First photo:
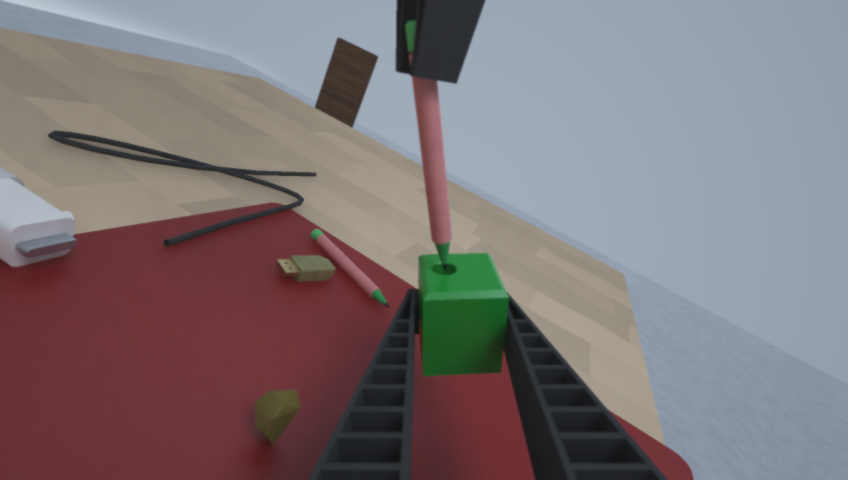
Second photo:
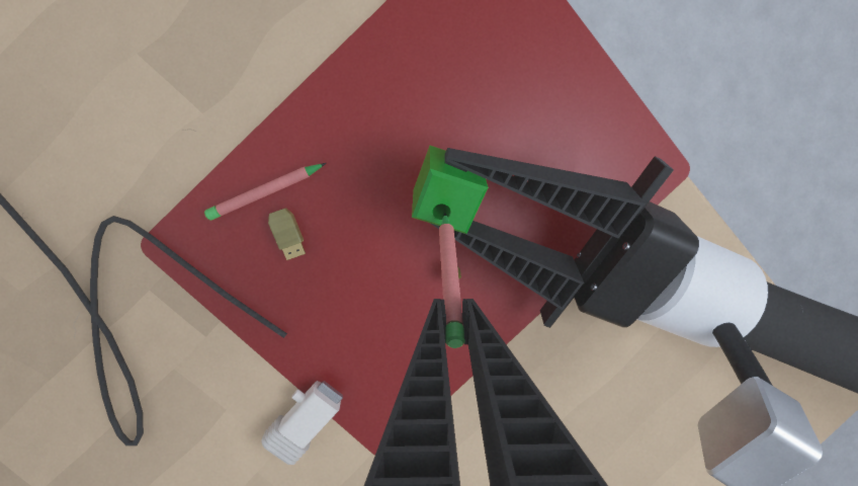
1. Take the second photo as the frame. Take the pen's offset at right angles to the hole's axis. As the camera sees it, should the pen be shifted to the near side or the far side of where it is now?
the near side
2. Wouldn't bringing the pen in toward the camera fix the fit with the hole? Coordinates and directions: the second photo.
Yes
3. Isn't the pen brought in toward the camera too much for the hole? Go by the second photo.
No
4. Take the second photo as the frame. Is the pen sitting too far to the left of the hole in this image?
No
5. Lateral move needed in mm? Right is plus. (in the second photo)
-2.0 mm
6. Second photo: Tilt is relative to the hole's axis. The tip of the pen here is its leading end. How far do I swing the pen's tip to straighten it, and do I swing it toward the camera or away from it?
7.8°, away from the camera
